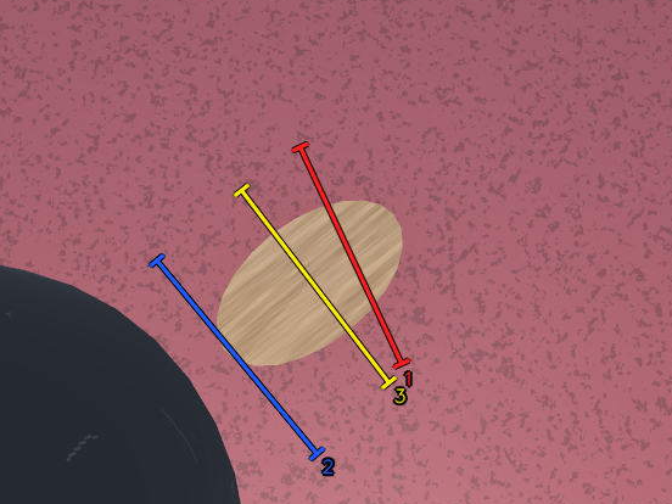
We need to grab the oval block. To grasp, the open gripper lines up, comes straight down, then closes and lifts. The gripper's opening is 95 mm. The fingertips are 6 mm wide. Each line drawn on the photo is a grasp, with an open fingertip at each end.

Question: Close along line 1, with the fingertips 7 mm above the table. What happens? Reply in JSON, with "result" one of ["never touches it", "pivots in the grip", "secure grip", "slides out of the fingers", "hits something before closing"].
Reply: {"result": "secure grip"}
